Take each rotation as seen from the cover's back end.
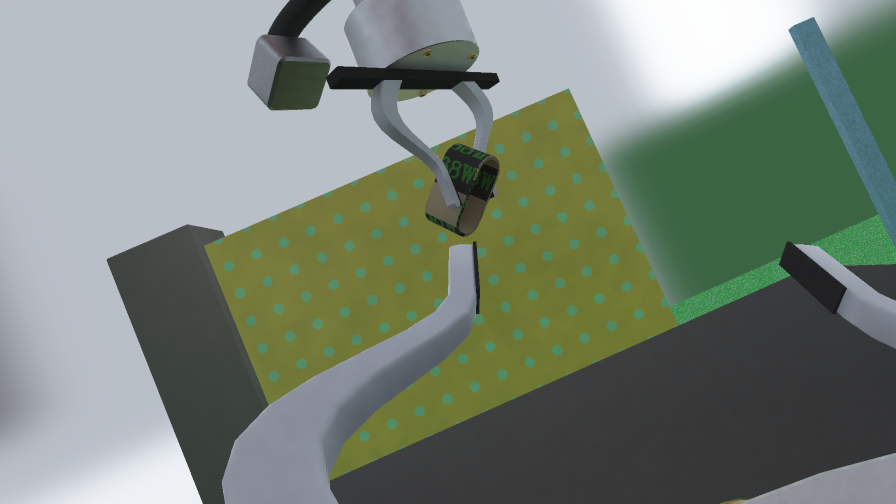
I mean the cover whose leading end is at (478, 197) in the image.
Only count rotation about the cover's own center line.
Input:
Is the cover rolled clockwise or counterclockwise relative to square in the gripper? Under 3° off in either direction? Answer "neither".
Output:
Counterclockwise
